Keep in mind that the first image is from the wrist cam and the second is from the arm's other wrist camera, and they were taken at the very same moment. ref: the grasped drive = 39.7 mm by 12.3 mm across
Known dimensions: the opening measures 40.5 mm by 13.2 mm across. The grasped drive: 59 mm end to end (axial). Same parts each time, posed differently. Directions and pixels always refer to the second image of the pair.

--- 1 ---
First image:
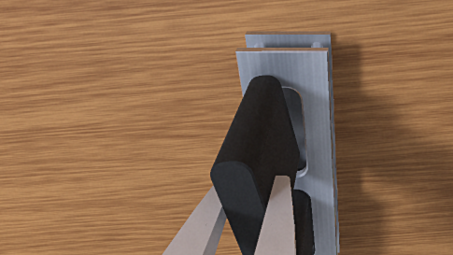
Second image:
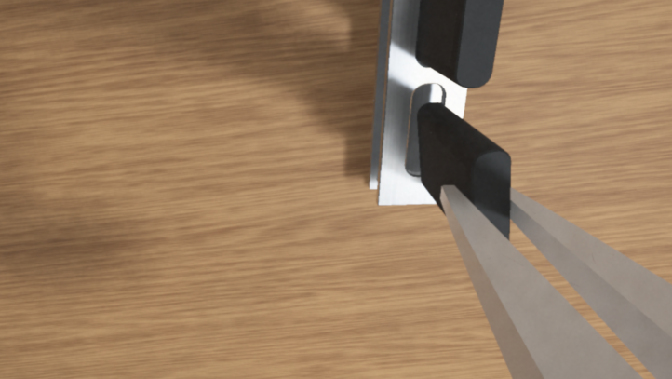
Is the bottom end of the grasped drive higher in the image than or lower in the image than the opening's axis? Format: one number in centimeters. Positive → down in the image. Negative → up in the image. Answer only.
+0.64
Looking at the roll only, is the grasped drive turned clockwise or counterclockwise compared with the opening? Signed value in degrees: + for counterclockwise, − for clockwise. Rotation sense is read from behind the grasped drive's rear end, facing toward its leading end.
+8.8
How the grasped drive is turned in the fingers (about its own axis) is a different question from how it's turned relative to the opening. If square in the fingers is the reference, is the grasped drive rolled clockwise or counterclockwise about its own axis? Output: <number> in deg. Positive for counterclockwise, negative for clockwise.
+8.8
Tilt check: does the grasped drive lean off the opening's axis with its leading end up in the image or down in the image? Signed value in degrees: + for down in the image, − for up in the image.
+0.2
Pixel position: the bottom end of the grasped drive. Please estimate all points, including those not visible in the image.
[432, 146]
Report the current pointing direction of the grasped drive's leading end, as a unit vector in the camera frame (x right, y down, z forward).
[0.00, -0.41, 0.91]

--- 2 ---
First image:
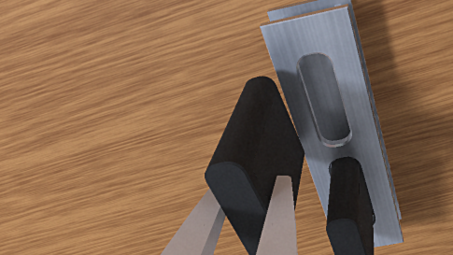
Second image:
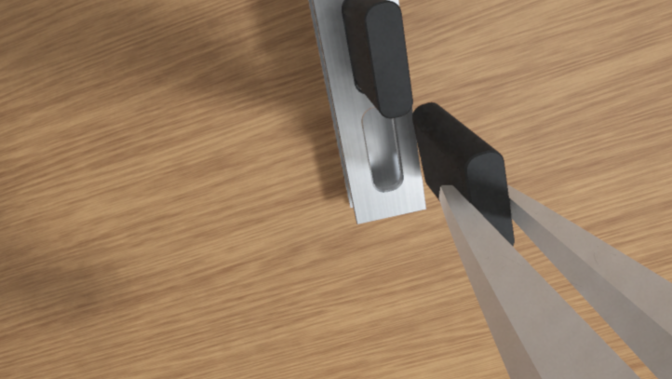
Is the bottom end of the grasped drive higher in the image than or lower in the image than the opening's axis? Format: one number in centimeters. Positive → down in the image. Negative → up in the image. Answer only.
-0.50
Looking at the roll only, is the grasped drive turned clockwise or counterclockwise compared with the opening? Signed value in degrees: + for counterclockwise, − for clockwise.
+3.7
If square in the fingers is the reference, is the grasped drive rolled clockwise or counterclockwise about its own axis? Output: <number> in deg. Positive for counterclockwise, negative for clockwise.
+16.2
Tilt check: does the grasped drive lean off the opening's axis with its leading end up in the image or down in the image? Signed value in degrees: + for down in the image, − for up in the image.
0.0
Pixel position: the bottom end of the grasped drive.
[432, 146]
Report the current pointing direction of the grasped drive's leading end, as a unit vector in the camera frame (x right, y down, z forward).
[0.00, -0.42, 0.91]

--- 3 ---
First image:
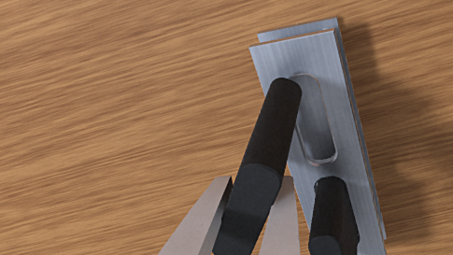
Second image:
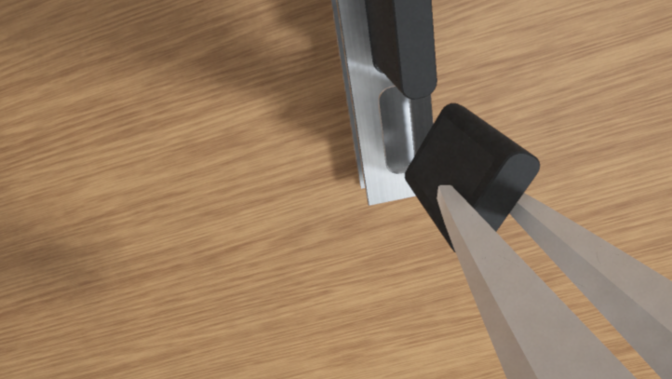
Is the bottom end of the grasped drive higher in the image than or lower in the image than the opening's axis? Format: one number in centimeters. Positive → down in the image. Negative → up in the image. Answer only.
+0.36
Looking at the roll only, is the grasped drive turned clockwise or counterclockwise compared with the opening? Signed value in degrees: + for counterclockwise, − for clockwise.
-36.1
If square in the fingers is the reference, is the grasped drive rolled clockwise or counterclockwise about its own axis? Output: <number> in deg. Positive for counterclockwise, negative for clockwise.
-24.8
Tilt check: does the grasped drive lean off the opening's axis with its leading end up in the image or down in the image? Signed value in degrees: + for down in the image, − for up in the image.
+2.8
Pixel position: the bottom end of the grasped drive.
[435, 146]
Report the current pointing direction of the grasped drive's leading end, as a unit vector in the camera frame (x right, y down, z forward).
[0.00, -0.42, 0.91]

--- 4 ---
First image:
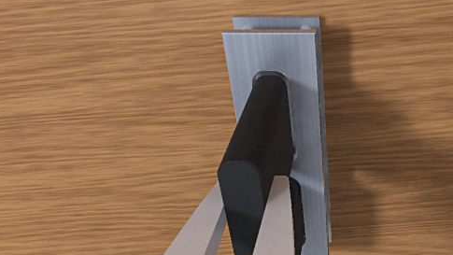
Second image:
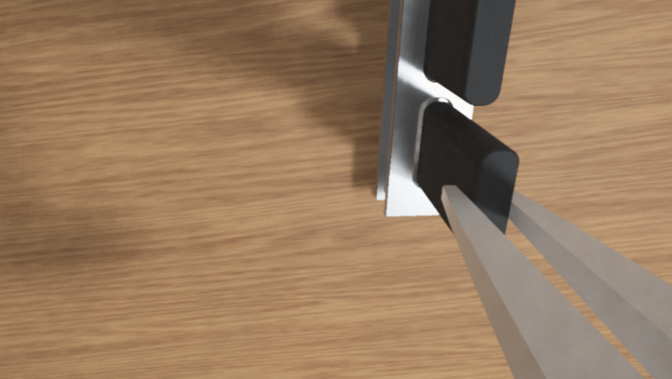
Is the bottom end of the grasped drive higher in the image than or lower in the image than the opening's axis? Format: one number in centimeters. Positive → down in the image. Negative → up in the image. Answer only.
0.00
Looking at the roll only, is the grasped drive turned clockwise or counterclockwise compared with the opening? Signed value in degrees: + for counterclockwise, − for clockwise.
0.0
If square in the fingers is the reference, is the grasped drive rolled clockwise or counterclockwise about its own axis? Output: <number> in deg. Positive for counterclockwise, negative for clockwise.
0.0
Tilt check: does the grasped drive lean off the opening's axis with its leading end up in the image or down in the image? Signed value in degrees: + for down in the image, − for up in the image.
0.0
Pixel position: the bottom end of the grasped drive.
[433, 146]
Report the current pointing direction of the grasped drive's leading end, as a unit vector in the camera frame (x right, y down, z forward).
[0.00, -0.42, 0.91]

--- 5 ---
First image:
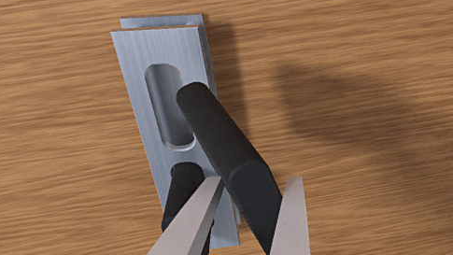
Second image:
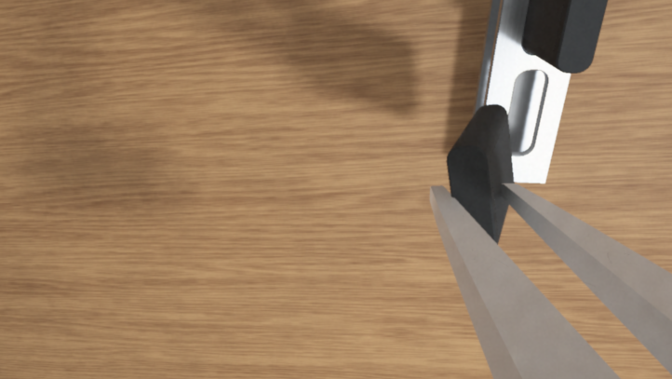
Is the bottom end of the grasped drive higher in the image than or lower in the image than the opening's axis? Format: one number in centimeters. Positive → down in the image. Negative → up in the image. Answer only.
+0.67
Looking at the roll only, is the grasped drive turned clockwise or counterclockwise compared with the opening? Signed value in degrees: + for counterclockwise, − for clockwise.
+14.1
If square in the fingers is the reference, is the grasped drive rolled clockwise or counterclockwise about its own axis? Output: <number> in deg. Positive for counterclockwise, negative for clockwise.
+13.4
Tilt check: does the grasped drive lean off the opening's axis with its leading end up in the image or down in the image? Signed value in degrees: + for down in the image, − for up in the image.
+1.0
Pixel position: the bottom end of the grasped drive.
[495, 150]
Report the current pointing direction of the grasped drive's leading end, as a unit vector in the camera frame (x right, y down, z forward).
[0.50, -0.36, 0.78]

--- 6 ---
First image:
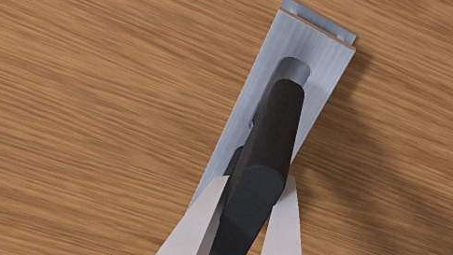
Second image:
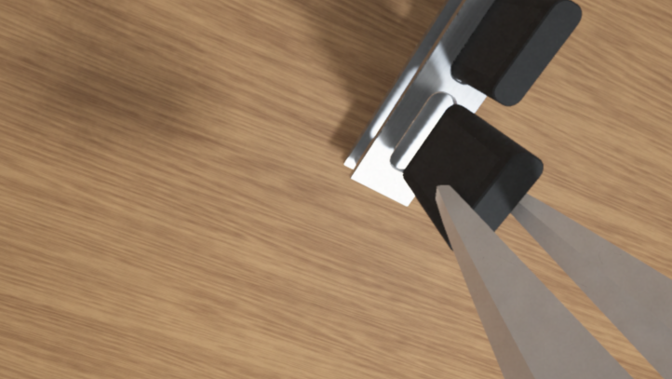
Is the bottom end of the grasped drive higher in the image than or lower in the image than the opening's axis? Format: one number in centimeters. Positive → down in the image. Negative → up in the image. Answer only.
-0.04
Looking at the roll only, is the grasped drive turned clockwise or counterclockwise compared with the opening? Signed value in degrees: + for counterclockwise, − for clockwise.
0.0
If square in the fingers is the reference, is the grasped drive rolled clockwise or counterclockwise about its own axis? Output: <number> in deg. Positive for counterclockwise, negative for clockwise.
-29.6
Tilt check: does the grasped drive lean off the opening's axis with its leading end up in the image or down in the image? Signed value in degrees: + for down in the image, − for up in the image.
0.0
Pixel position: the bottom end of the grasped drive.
[435, 146]
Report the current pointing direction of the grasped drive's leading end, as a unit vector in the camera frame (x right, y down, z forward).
[0.00, -0.42, 0.91]
